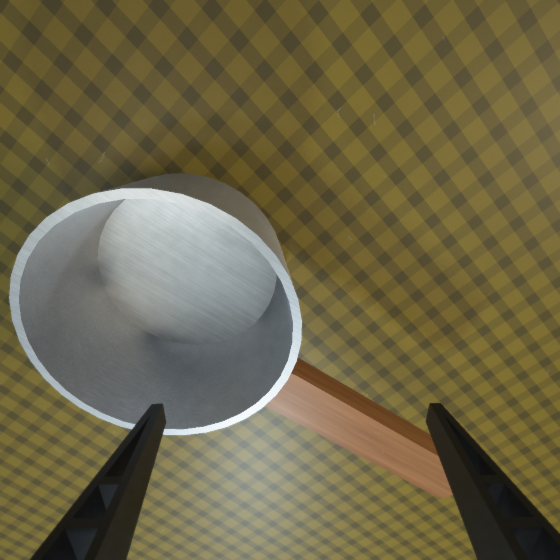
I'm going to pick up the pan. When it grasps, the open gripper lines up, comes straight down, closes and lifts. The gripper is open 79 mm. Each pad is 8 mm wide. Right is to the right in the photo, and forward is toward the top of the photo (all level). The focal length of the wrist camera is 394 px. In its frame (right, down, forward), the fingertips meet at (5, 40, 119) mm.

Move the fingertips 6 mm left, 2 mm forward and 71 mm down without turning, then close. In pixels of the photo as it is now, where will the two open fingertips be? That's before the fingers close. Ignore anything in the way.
(191, 296) and (363, 295)

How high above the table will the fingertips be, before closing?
31 mm

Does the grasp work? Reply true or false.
true

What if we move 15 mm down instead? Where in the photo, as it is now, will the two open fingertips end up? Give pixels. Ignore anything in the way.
(176, 378) and (412, 378)

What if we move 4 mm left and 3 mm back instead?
(151, 420) and (411, 419)

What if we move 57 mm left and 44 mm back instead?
(17, 508) and (242, 507)

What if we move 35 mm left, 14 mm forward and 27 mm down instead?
(78, 325) and (306, 324)

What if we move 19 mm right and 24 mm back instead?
(230, 468) and (471, 467)

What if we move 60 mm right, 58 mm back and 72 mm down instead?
(327, 394) and (476, 394)

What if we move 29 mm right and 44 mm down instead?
(266, 331) and (463, 331)

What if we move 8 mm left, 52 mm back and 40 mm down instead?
(184, 432) and (359, 431)
